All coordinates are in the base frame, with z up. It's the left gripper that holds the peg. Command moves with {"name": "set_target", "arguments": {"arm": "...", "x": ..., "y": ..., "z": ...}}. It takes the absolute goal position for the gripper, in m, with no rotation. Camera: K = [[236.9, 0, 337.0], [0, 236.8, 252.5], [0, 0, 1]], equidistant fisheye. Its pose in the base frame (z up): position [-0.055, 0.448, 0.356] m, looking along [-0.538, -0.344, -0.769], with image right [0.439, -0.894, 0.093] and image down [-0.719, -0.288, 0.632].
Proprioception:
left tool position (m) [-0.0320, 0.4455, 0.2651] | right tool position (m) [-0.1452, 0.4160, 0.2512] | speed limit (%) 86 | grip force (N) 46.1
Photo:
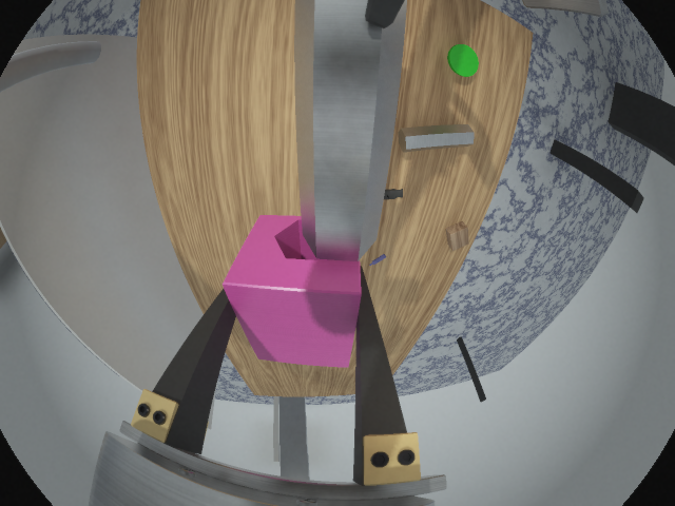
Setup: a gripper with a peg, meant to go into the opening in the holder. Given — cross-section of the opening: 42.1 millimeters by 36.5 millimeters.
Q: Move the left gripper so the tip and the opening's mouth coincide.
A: {"name": "set_target", "arguments": {"arm": "left", "x": -0.0418, "y": 0.4570, "z": 0.2590}}
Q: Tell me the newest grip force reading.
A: 46.1 N
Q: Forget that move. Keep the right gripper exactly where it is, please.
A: {"name": "set_target", "arguments": {"arm": "right", "x": -0.1452, "y": 0.4160, "z": 0.2512}}
